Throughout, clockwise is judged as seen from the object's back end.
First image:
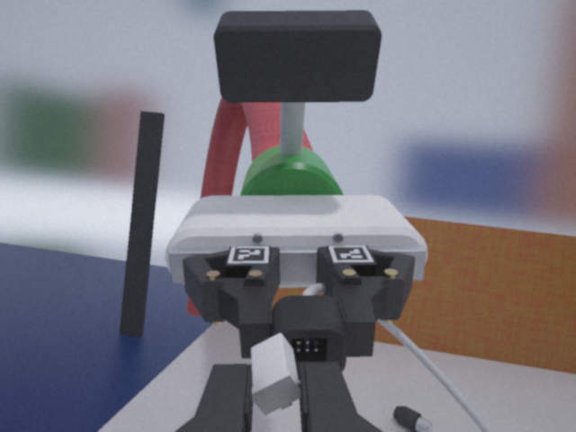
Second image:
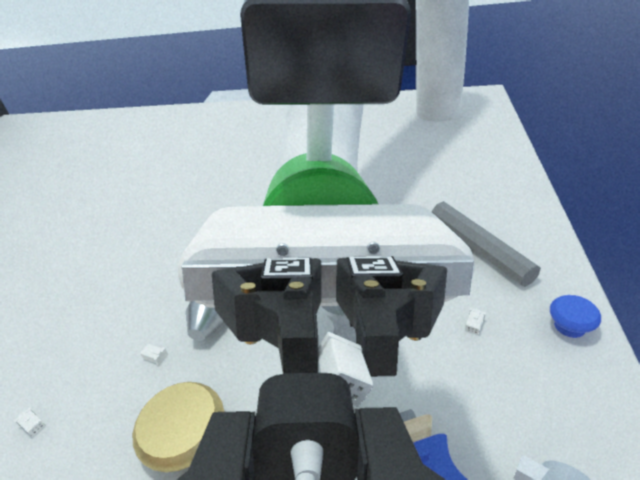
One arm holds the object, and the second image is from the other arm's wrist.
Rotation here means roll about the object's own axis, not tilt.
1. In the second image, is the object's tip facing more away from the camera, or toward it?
Toward
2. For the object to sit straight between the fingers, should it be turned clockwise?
Yes
